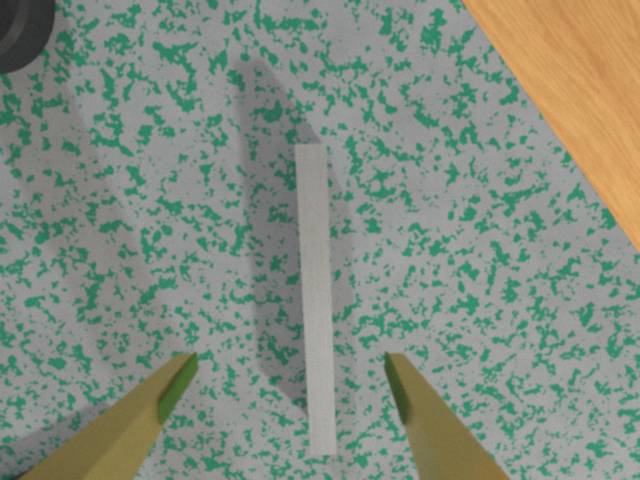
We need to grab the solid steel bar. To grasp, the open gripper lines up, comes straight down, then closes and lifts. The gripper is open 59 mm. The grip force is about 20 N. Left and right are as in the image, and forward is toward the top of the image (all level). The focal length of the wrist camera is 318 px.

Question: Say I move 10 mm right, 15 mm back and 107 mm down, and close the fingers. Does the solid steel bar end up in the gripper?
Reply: Yes

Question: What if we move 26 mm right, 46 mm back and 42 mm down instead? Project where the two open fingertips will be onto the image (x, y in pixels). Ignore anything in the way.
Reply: (293, 398) and (418, 398)

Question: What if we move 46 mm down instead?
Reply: (236, 303) and (364, 303)
